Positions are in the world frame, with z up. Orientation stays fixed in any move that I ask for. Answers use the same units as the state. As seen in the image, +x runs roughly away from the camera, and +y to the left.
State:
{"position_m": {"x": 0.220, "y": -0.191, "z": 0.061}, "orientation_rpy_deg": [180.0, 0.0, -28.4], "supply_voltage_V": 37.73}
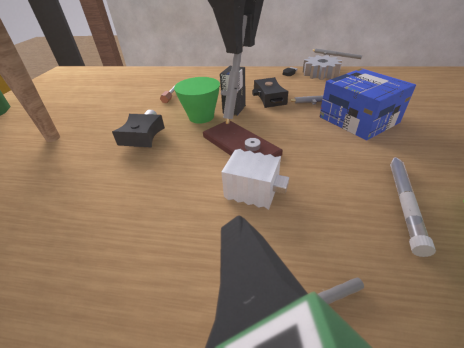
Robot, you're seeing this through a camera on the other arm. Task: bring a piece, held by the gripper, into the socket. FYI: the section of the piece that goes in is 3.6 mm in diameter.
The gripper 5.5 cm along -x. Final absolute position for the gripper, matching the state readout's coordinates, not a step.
{"x": 0.165, "y": -0.191, "z": 0.061}
